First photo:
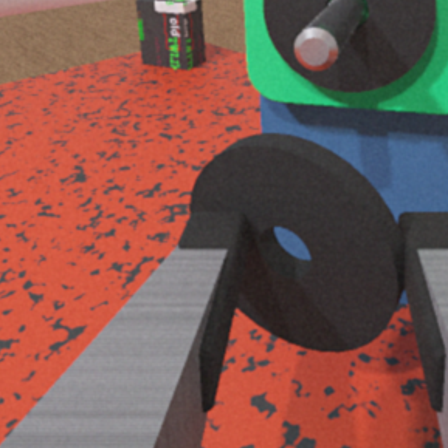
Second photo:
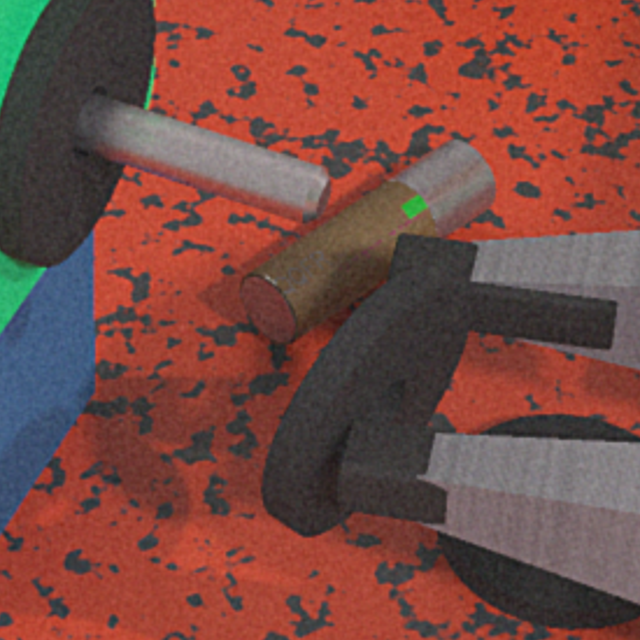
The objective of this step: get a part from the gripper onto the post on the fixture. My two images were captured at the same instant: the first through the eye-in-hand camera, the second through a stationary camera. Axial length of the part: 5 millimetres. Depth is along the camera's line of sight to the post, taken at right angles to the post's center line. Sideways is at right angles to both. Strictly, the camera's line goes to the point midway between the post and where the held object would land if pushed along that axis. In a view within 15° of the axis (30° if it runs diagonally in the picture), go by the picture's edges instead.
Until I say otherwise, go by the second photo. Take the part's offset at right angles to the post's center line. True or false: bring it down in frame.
False

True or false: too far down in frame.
True

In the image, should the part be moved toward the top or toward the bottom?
Top

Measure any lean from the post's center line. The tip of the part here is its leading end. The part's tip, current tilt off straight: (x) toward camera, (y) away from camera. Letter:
y

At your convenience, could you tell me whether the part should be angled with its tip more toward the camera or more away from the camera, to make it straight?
Toward

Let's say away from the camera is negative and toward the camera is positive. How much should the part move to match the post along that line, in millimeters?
+23.2 mm

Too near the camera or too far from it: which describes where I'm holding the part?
Too far from it.

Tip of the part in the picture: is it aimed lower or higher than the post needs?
higher

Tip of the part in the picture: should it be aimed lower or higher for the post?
lower

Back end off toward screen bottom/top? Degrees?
Toward screen bottom, 13°
